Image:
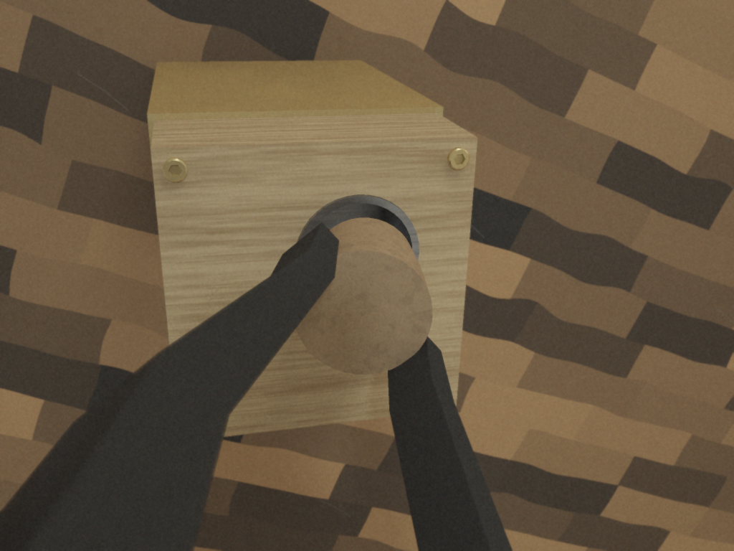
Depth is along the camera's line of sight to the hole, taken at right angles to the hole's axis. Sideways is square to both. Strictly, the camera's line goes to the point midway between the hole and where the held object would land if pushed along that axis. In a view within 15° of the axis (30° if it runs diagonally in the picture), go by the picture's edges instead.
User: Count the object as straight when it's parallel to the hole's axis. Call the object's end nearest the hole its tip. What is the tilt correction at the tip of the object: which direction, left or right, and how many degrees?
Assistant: Left, 12°

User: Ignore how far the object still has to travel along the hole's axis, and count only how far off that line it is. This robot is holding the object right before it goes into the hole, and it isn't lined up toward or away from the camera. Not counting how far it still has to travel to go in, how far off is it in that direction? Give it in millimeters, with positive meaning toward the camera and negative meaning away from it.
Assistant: +1.1 mm
